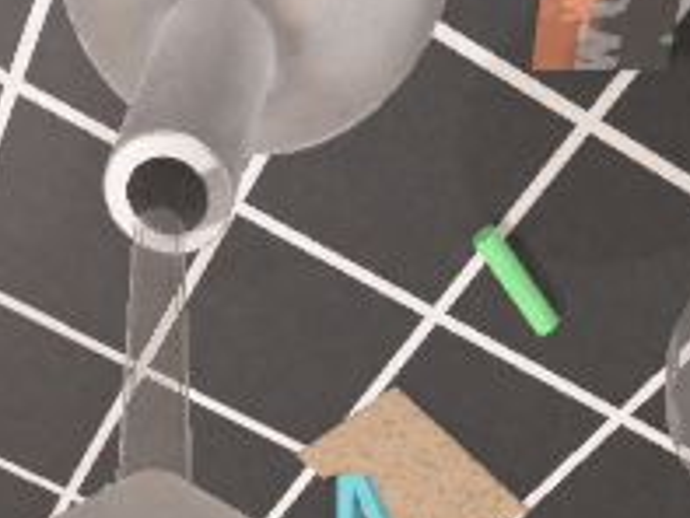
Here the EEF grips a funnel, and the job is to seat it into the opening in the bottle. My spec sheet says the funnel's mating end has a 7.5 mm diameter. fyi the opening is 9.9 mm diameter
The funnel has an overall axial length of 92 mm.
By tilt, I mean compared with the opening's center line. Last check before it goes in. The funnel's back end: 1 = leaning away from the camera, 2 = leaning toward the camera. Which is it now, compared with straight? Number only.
2
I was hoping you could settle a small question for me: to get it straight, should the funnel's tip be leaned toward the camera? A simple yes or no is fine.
Yes
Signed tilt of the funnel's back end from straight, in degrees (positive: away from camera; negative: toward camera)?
-4°
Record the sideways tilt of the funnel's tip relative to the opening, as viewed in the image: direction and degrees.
Left, 10°
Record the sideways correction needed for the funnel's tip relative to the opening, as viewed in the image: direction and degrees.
Right, 10°
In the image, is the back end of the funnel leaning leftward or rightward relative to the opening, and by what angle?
Rightward, 10°
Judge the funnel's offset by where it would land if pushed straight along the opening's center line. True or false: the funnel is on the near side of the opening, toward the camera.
False
